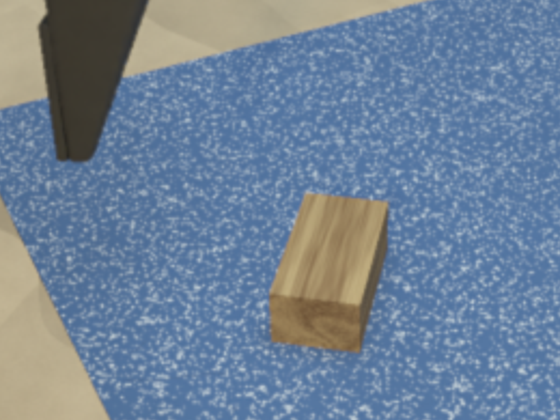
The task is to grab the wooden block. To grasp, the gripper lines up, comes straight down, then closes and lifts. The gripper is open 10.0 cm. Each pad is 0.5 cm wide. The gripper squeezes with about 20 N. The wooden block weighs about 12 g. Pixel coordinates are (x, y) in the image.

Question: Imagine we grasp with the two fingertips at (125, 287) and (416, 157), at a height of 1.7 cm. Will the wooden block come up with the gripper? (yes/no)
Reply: no
